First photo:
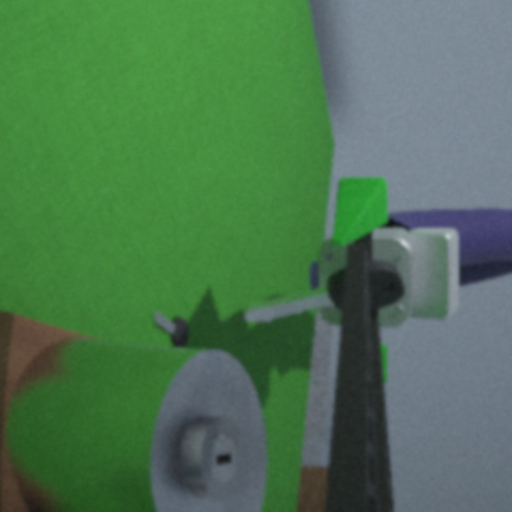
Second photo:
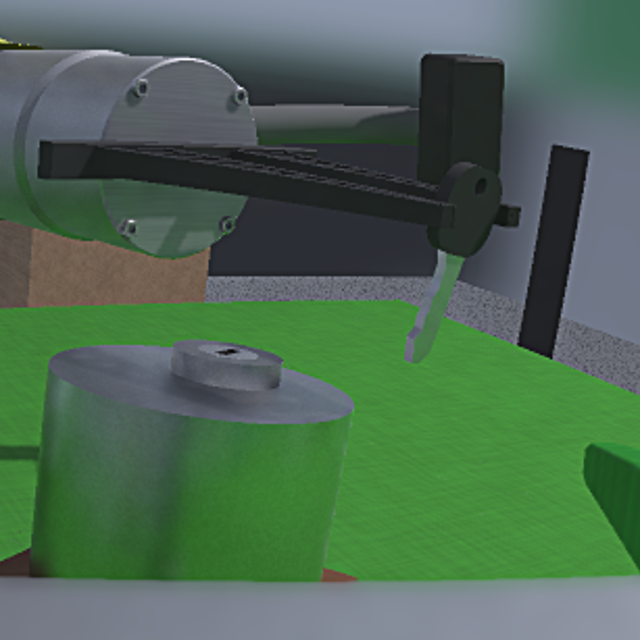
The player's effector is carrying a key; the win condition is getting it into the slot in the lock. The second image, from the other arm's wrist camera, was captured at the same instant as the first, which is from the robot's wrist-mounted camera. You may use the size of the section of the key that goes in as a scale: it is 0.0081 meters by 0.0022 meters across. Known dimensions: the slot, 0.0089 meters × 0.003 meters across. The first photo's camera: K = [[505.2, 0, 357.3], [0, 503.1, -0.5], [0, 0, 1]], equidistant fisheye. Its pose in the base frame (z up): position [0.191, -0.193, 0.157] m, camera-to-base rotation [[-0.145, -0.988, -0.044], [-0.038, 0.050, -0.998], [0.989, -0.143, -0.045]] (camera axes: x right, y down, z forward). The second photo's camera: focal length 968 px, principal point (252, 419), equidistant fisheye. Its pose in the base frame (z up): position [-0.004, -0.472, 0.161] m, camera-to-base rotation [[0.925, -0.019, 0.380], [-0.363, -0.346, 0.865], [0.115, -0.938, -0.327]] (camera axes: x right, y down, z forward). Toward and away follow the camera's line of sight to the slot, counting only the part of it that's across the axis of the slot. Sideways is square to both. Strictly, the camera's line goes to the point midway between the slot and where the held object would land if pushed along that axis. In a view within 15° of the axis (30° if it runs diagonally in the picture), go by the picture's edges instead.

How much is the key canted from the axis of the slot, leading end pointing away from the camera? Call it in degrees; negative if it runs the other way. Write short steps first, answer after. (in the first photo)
Leading end at (246, 316)
30 mm back along its center line: (350, 292)
If it were straight, that would be at (353, 310)
The difference has a component of 0.5 px away from the camera
At about 1.05 px/mm, that's 0.5 / 1.05 = 0.5 mm
Its rear end leans asin(0.5 / 30) = 1° that way, so its leading end points toward the camera
Answer: -1
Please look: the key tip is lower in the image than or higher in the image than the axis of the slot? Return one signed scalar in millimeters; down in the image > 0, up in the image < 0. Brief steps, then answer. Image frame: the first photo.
Leading end at (246, 316), slot at (224, 459)
Gap along the axis ≈ 7.2 mm
Pushed straight in, it lands at (222, 316)
Its miss has a component of 143.8 px up in the image
Scale that way ≈ 3.41 px/mm
Offset = 143.8 / 3.41 = 42.2 mm
Answer: -42.2
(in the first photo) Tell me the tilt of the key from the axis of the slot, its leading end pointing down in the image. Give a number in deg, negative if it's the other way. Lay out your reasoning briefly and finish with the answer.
Leading end at (246, 316)
30 mm back along its center line: (350, 292)
If it were straight, that would be at (353, 310)
The difference has a component of 18.1 px up in the image
At about 3.57 px/mm, that's 18.1 / 3.57 = 5.1 mm
Its rear end leans asin(5.1 / 30) = 10° that way, so its leading end points down in the image
Answer: +10
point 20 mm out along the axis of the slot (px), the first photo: (297, 464)
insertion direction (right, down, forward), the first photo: [-0.97, 0.21, 0.11]
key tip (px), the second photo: (410, 361)
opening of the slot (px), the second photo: (228, 352)
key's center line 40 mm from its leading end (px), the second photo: (474, 184)
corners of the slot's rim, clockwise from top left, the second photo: (213, 352), (230, 348), (242, 351), (225, 355)
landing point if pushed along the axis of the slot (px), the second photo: (404, 394)
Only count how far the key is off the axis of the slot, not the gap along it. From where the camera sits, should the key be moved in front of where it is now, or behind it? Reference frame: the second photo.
behind
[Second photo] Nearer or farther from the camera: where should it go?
farther
